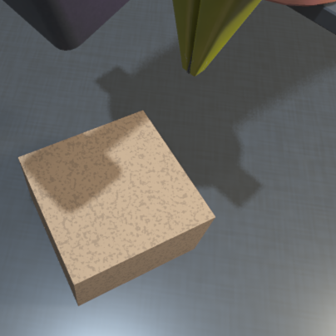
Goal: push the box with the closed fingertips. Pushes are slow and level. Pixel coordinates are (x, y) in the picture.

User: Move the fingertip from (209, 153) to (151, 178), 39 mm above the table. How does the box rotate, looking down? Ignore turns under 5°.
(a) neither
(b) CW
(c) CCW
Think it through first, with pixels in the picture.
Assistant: In the picture, it goes mostly left.
The center of mass is at (111, 205). Projected to the push's height, it's at (112, 193).
The push's line passes through the center of mass.
Pushing left, through the center of mass, slides it with almost no turn.
Answer: a
